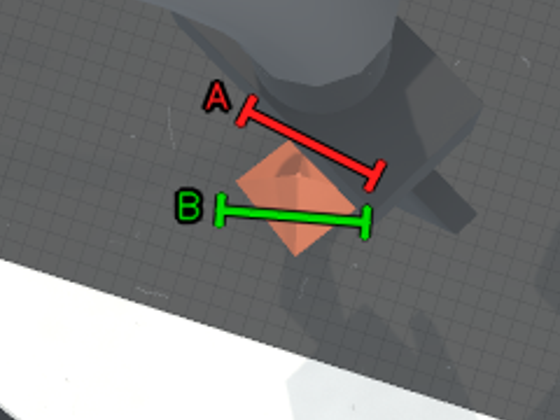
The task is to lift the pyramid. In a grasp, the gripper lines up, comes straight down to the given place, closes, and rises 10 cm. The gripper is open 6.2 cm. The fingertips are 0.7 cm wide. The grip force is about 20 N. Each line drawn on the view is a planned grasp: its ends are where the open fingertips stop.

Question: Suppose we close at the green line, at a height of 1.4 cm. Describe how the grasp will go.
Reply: It slips out of the fingers as they lift.
